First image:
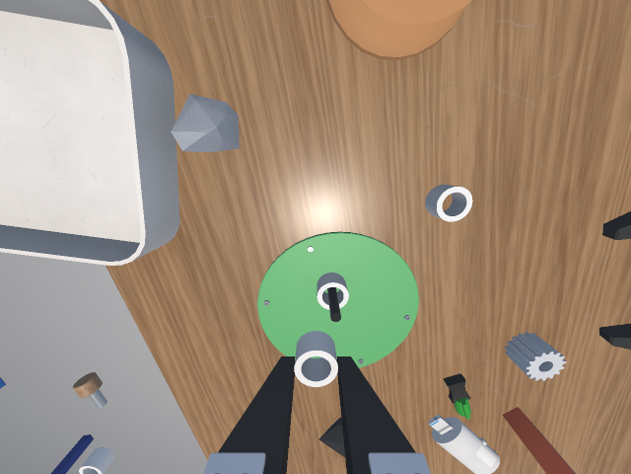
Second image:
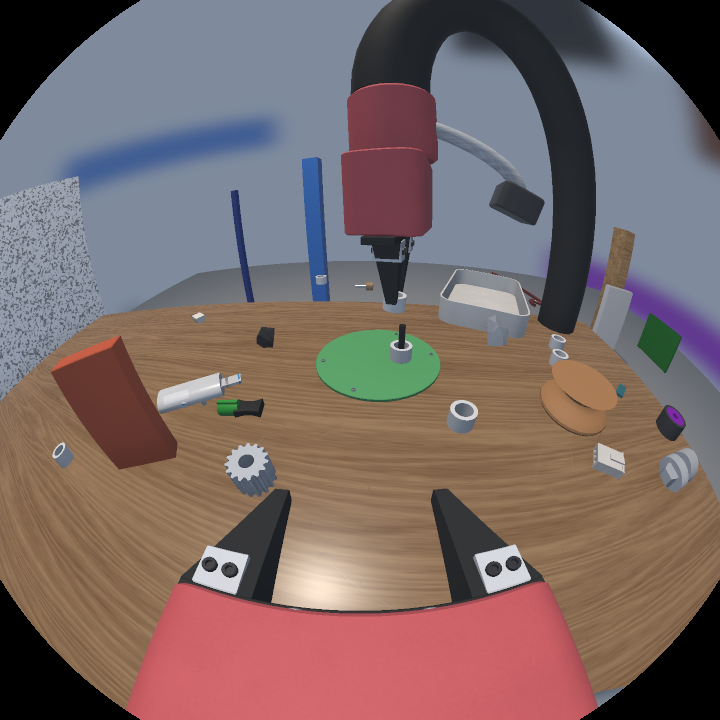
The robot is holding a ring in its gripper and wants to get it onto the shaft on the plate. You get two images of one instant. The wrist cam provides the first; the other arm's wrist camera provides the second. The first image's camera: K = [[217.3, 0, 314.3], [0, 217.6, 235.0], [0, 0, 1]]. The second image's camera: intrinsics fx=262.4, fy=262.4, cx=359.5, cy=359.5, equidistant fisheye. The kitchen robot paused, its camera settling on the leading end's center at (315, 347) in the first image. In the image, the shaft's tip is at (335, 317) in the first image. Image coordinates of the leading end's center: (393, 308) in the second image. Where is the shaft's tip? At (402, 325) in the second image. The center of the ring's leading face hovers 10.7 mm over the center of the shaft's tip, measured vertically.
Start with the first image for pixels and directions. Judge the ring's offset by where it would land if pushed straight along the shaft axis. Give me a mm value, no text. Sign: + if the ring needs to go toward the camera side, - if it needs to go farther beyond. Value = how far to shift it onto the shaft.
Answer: 10
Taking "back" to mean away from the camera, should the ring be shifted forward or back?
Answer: forward
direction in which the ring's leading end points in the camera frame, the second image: [-0.04, 0.81, 0.58]
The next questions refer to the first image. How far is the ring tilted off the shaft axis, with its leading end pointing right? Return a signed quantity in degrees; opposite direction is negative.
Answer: -1
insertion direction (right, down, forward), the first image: [0.00, -0.30, 0.95]
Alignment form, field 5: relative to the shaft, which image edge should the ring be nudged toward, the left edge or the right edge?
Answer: Right edge
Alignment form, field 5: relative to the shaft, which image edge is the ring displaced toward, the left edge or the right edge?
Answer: Left edge
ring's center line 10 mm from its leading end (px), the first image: (316, 361)
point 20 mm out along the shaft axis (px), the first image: (339, 344)
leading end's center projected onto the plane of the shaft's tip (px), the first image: (315, 333)
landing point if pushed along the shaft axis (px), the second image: (393, 318)
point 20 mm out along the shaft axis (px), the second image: (403, 305)
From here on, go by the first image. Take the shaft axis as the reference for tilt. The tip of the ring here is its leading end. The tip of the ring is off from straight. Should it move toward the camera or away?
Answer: toward
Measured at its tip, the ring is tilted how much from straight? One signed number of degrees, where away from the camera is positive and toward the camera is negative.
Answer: +5°
